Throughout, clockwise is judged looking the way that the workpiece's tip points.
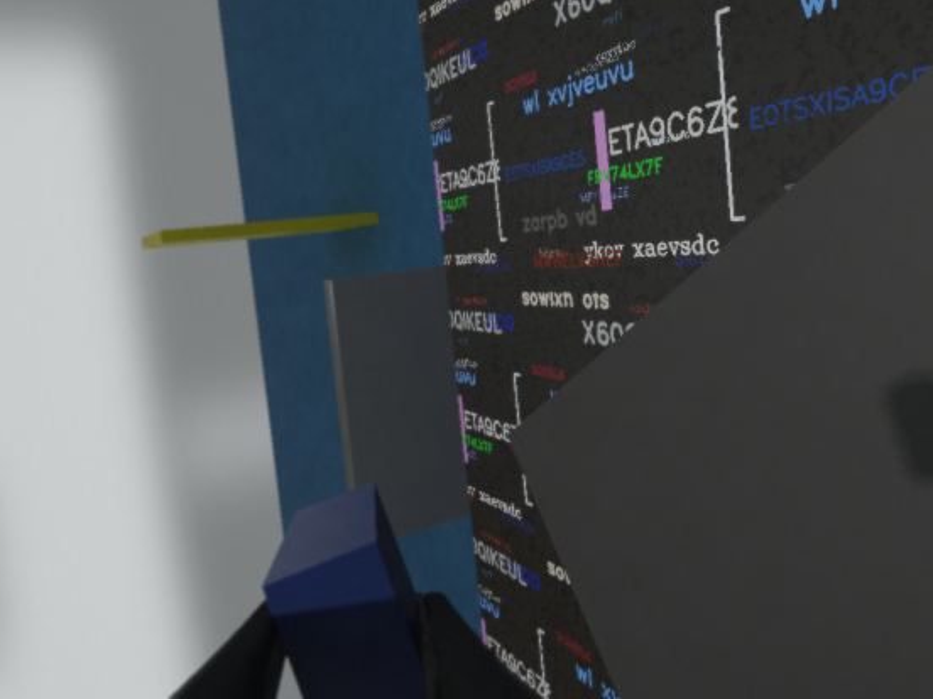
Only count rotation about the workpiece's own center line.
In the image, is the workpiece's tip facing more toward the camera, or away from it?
away
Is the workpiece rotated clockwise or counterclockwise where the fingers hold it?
counterclockwise
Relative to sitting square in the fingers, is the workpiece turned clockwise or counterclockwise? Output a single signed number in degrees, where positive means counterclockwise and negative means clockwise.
20
